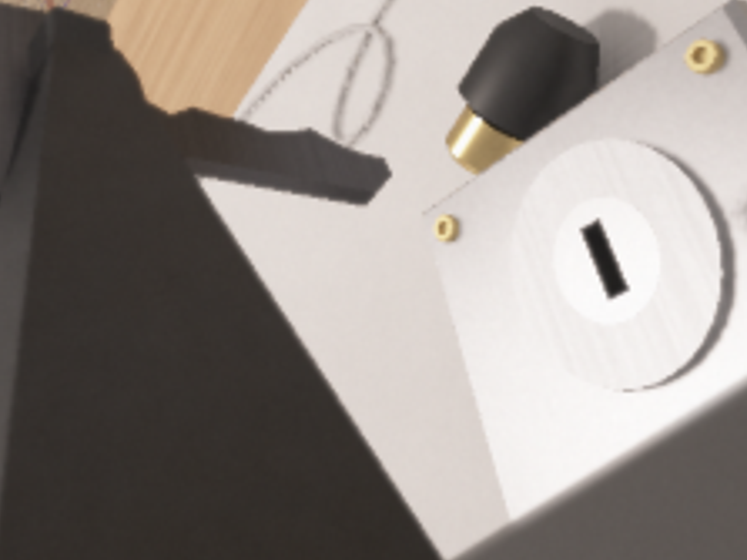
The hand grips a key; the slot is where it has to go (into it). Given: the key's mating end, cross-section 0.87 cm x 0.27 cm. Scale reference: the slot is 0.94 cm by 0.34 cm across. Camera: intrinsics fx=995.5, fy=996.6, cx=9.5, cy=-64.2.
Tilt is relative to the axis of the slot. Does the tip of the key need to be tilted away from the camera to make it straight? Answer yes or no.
yes
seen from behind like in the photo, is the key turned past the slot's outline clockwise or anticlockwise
anticlockwise
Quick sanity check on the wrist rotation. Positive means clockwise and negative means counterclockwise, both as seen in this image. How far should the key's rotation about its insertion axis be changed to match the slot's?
9°
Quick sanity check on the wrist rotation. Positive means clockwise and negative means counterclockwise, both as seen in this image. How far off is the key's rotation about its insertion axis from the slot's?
-9°
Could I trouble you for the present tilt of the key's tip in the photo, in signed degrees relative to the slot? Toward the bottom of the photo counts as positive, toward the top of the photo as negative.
-3°
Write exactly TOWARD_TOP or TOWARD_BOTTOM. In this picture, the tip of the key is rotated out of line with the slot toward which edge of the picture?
TOWARD_TOP
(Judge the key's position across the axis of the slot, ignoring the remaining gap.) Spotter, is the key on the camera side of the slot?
No
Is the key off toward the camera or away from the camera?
away from the camera
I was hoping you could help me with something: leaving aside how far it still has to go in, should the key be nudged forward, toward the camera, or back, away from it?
forward
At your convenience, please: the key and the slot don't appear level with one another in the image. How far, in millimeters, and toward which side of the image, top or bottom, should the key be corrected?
Toward the bottom, 3.4 mm
